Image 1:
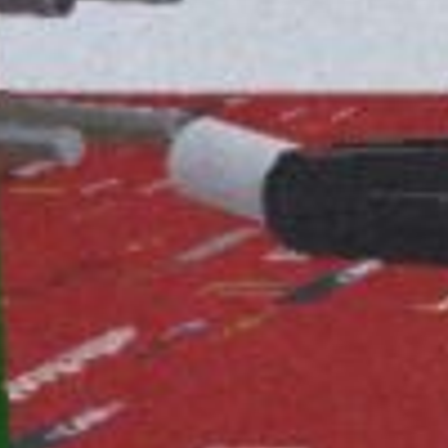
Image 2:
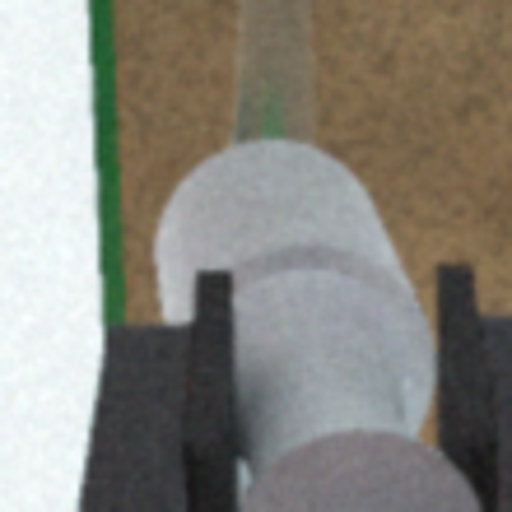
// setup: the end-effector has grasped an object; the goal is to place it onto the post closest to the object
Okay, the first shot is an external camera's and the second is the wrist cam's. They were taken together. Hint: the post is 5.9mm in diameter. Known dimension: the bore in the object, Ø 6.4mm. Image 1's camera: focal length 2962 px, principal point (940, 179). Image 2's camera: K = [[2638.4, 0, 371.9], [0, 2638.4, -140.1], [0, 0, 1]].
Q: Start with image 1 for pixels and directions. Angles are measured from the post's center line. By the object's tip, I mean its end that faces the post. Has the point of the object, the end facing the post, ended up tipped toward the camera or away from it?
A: Away from it
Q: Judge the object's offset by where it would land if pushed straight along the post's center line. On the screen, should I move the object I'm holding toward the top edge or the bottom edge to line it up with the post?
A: top
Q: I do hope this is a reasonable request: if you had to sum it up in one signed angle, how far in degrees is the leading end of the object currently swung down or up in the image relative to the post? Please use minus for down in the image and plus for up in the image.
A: +8°
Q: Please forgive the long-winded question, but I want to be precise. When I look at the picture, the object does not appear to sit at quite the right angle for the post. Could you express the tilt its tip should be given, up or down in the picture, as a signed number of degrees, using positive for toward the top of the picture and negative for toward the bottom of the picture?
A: -8°
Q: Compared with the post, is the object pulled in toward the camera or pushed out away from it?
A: Pushed out
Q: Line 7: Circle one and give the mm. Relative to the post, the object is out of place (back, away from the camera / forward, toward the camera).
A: Back, away from the camera, 0.9 mm
